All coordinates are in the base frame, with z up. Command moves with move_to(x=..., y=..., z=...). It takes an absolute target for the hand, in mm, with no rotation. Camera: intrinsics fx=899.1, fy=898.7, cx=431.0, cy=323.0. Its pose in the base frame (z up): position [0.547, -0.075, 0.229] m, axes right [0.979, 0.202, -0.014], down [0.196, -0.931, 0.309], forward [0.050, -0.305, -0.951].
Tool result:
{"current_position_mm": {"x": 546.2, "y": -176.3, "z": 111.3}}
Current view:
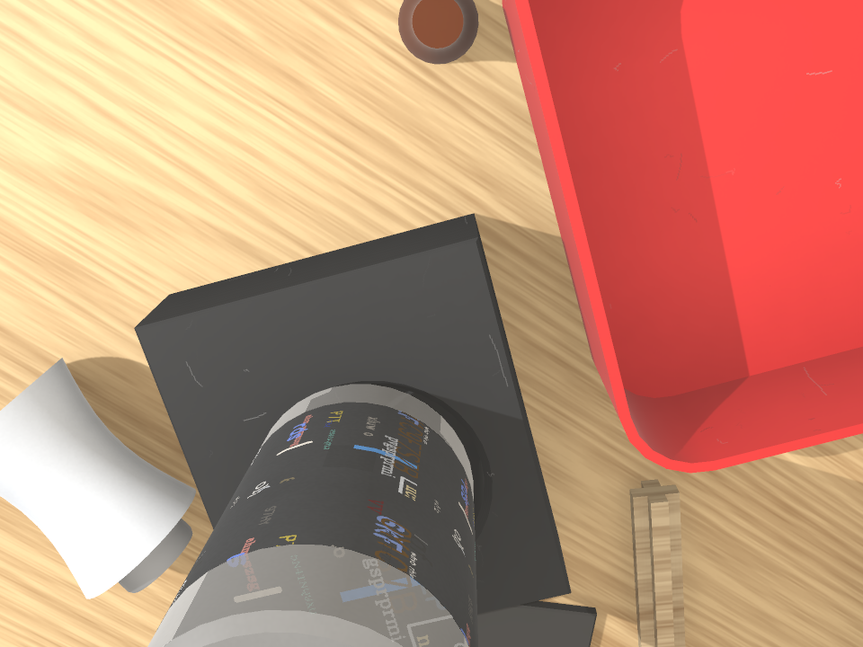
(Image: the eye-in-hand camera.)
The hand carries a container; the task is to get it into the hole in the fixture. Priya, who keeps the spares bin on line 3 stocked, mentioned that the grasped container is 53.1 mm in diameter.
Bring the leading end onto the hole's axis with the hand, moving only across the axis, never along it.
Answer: move_to(x=549.2, y=-178.8, z=111.3)
